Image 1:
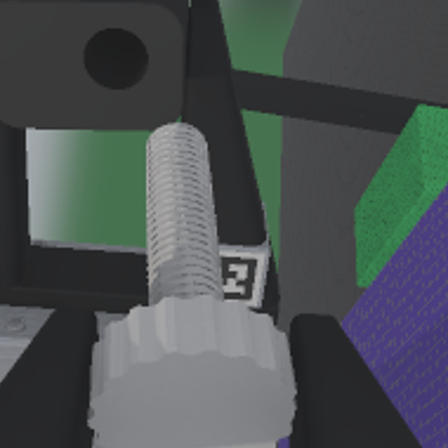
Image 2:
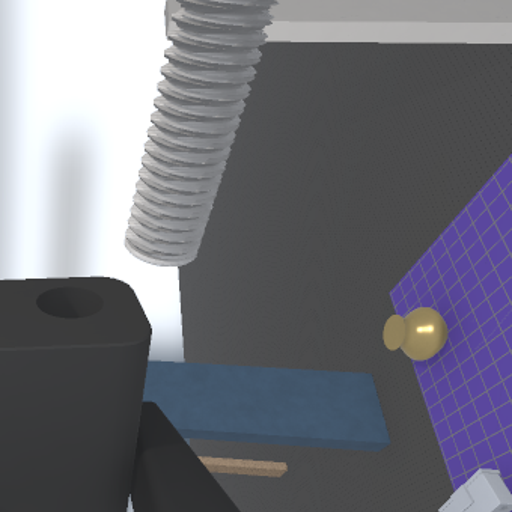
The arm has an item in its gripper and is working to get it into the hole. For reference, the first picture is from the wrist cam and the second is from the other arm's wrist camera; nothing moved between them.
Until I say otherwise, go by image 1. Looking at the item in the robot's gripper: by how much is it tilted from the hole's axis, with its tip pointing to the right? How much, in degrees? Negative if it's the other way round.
-5
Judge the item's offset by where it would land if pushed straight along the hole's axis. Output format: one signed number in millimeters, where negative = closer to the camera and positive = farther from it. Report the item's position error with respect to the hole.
7.8
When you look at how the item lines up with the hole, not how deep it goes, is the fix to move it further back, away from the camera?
No
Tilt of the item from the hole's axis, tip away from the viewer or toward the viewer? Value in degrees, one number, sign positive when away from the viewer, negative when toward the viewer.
-8
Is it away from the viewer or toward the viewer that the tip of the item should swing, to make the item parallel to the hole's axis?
Away
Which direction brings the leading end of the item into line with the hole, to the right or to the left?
Left
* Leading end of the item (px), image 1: [176, 147]
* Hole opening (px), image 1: [115, 59]
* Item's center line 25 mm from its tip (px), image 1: [183, 256]
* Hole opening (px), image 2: [69, 301]
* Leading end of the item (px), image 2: [159, 248]
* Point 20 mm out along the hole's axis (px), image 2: [74, 173]
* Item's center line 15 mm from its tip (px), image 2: [191, 131]
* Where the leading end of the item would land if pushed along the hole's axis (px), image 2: [148, 329]
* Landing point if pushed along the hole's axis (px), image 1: [178, 113]
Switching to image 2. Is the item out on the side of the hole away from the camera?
No
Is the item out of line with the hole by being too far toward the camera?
Yes
